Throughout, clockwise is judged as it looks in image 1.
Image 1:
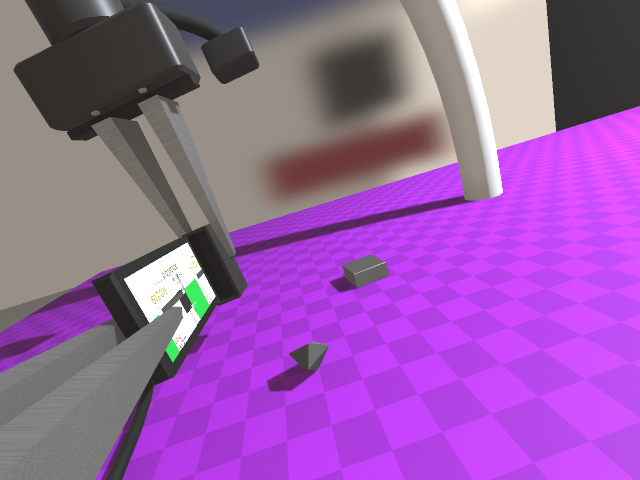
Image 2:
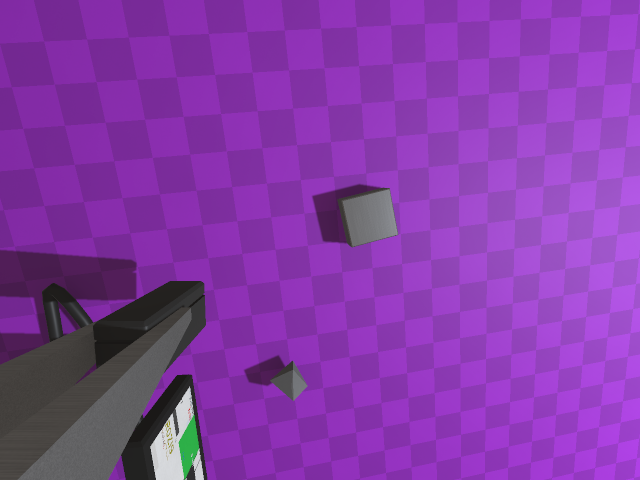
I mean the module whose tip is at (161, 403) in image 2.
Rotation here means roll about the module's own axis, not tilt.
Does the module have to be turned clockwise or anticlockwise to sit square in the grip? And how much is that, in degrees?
23 deg clockwise
